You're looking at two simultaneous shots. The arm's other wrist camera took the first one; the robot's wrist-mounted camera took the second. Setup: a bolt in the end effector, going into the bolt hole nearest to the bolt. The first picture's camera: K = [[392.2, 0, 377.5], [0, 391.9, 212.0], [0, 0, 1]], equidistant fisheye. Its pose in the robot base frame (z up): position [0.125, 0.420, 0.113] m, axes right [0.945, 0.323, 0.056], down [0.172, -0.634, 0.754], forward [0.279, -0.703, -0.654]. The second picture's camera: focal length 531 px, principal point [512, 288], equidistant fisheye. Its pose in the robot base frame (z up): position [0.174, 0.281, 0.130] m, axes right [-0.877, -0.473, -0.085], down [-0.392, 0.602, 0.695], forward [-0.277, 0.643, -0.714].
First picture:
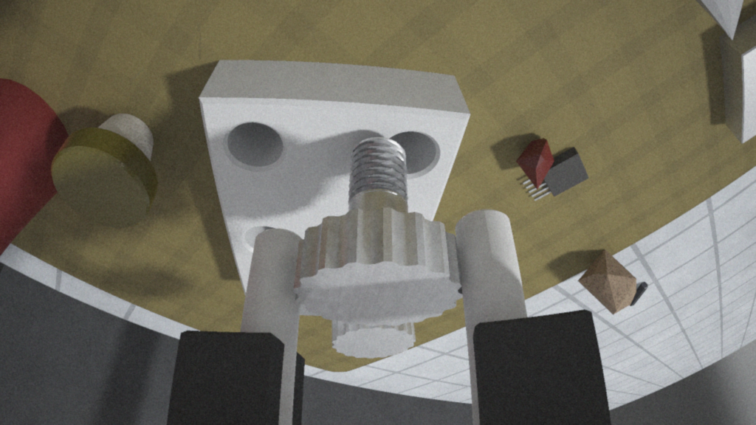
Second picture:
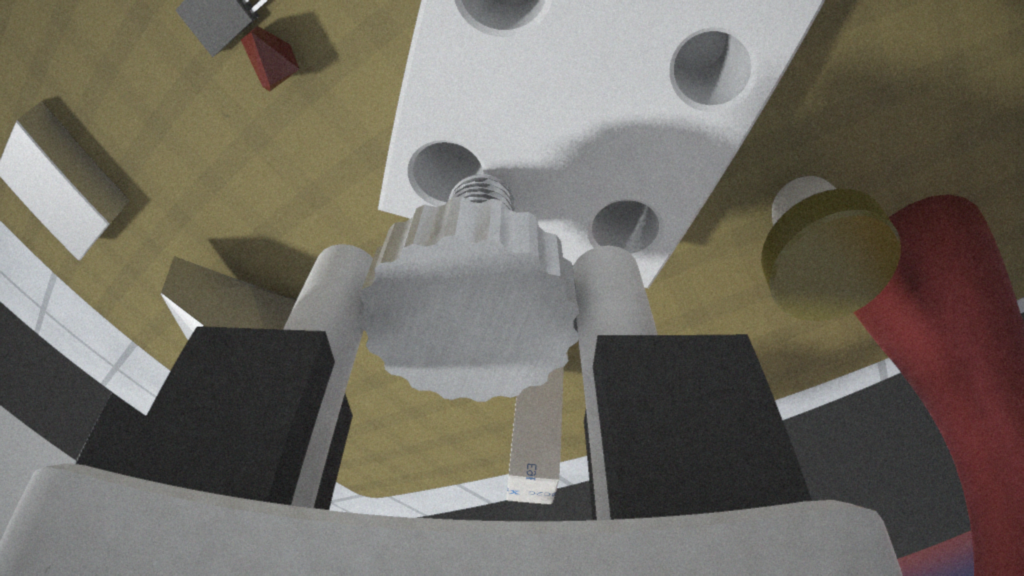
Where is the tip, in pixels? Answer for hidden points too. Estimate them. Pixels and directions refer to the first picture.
[378, 155]
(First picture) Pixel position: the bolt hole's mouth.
[408, 156]
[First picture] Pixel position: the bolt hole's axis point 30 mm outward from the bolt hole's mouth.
[421, 234]
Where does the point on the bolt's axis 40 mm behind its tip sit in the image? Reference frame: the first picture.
[378, 283]
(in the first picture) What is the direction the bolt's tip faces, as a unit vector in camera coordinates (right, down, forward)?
[0.00, -0.82, 0.57]
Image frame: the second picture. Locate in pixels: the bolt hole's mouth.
[447, 175]
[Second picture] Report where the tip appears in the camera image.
[482, 202]
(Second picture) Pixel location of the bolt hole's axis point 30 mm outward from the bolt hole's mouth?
[419, 258]
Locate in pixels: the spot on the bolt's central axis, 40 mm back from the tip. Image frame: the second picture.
[469, 313]
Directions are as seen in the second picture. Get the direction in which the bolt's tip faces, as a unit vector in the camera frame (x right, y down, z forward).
[0.01, -0.62, 0.78]
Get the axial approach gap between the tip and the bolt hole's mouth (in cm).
0.31 cm
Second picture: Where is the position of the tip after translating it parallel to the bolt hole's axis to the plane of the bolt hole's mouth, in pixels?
[483, 194]
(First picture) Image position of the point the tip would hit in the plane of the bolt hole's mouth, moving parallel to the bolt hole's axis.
[377, 148]
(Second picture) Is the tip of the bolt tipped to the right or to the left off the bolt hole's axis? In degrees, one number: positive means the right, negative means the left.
-2
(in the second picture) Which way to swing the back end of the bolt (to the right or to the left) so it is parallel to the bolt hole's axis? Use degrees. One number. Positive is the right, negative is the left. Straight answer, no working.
-2
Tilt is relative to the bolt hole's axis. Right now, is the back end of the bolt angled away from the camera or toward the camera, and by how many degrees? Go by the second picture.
Toward the camera, 7 degrees
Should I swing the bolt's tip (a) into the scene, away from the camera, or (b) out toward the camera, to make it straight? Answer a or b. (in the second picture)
b
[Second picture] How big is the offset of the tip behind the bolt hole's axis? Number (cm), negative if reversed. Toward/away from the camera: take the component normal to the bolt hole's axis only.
0.25
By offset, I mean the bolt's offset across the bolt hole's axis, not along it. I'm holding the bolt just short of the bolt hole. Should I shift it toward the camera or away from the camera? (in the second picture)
I should shift it toward the camera.
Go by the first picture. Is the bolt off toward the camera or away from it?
toward
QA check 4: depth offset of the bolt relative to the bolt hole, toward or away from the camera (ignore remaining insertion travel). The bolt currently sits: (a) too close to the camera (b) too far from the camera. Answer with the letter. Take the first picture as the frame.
a
